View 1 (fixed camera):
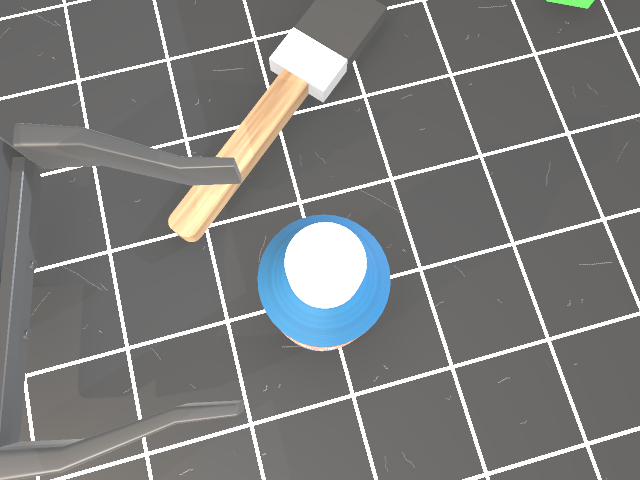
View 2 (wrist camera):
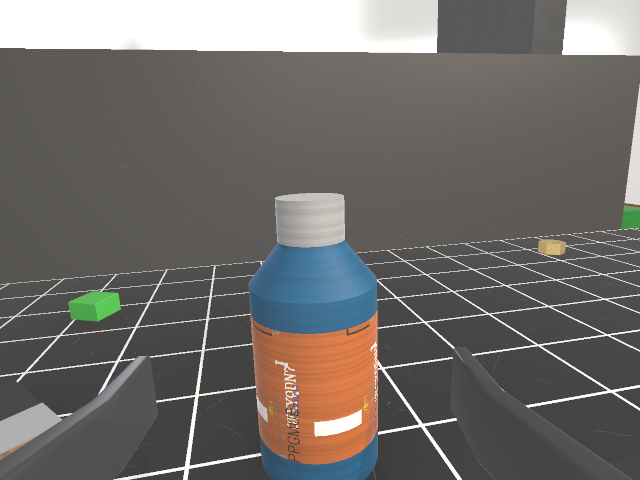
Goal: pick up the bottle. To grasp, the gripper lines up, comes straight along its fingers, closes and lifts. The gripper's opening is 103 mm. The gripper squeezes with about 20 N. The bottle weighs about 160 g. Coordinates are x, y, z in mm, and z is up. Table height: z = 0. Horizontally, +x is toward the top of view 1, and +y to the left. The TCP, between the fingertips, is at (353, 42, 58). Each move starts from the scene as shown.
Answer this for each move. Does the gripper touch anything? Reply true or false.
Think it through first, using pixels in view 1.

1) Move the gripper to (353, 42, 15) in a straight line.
Path of the gripper's tip: (239, 283) to (250, 295)
Height above the table: 58 mm to 15 mm
After 32 mm, the body of the gripper hits the table at (65, 204).
Answer: true

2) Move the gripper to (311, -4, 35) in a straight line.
Path of the gripper's tip: (239, 283) to (339, 377)
Height above the table: 58 mm to 35 mm
After 46 mm, a finger hits the bottle at (305, 246).
Answer: true
